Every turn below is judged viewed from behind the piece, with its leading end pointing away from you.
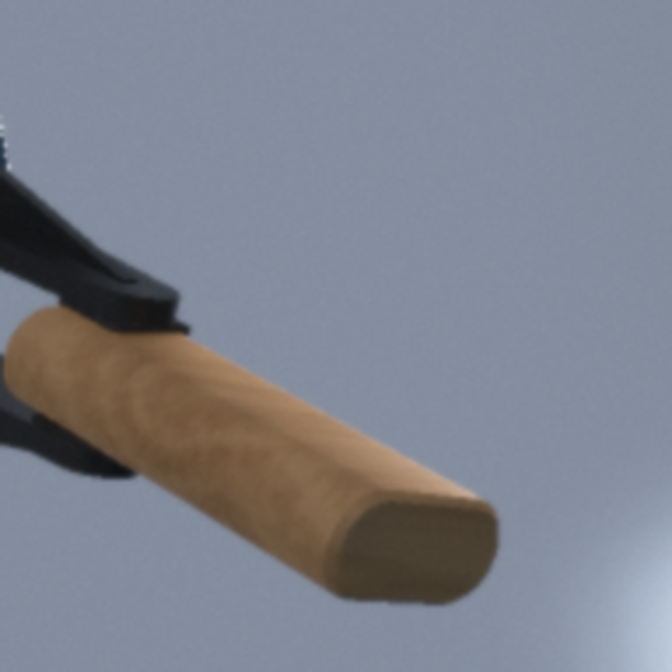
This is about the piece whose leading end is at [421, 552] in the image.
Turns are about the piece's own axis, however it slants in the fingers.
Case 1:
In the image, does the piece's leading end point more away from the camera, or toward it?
toward
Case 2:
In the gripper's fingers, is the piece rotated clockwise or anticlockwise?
anticlockwise
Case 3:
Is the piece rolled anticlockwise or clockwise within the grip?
anticlockwise
